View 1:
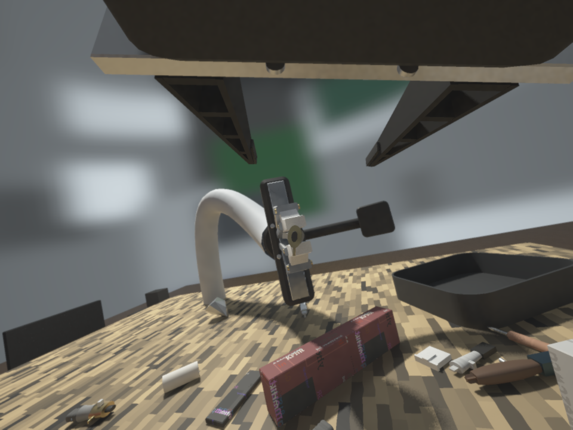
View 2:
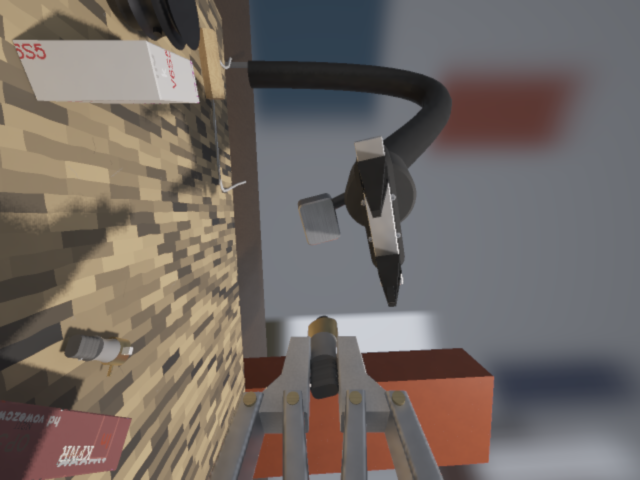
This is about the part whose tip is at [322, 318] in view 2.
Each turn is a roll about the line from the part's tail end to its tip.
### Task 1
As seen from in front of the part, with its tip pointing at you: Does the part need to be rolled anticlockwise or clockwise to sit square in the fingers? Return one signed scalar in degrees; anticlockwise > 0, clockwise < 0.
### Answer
16

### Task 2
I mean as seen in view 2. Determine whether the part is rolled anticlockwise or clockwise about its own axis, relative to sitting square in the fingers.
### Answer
Anticlockwise
